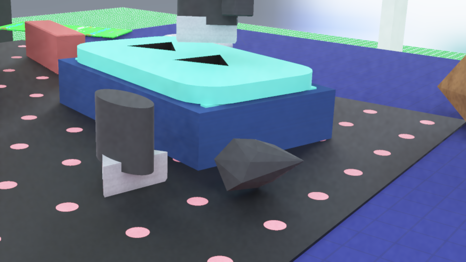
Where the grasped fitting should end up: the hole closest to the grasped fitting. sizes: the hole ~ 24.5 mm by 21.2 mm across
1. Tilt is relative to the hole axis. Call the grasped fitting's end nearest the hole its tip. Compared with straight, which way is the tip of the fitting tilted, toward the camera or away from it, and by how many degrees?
Toward the camera, 6.4°
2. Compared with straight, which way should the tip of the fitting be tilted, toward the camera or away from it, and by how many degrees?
Away from the camera, 6.4°
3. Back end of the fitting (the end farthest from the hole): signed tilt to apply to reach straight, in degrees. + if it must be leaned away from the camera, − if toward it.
-6.4°
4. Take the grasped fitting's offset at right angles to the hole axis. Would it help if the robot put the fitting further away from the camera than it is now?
Yes
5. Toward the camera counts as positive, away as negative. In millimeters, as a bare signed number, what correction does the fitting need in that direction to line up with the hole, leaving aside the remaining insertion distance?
-3.4
